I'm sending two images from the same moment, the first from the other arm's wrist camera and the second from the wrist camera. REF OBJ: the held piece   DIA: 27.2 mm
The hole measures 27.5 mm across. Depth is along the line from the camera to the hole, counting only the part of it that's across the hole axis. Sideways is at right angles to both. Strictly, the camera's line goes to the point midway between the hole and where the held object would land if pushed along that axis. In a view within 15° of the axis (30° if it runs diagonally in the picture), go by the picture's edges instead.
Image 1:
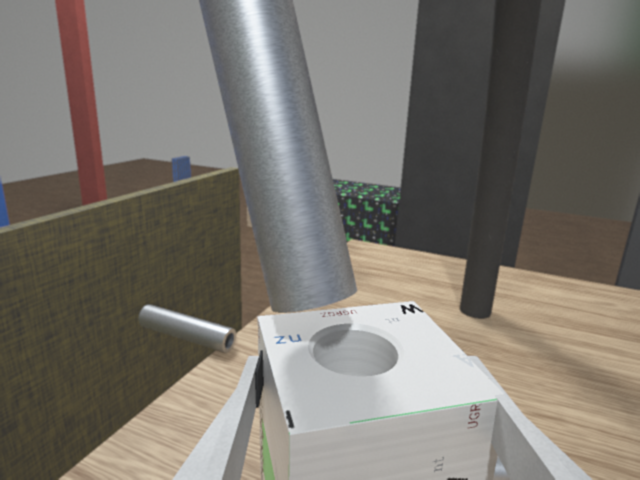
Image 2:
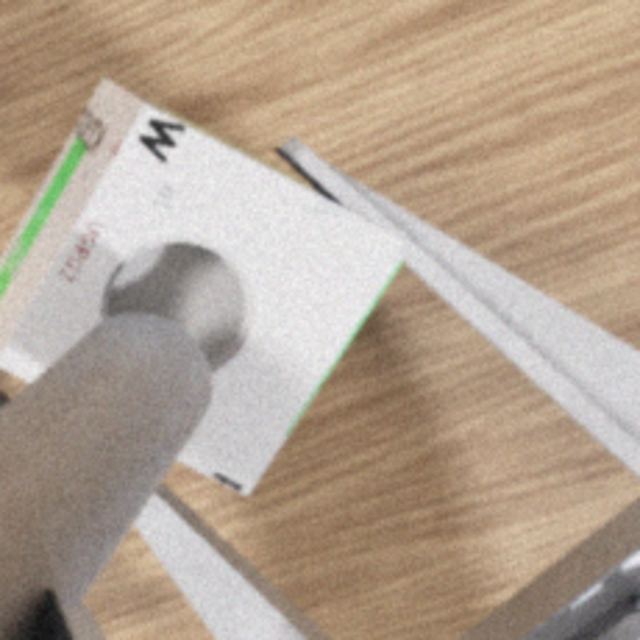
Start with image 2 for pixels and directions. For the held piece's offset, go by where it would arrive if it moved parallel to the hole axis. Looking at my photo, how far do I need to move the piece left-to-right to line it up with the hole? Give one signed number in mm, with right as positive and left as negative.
+13.1 mm
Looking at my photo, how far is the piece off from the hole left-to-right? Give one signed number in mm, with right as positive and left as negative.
-13.1 mm
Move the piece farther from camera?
No
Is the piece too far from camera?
Yes
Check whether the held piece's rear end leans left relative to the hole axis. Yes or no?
yes
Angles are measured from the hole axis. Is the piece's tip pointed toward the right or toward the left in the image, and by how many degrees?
Toward the right, 18°
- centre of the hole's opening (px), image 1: (355, 347)
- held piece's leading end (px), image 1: (314, 299)
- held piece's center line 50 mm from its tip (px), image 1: (278, 139)
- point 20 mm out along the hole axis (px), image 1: (359, 290)
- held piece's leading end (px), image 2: (140, 380)
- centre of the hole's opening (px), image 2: (177, 309)
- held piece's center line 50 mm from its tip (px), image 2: (65, 466)
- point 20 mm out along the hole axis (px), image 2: (195, 335)
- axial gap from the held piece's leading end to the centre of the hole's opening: 16.7 mm
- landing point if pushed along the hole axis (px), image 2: (128, 356)
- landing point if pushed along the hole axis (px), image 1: (313, 346)
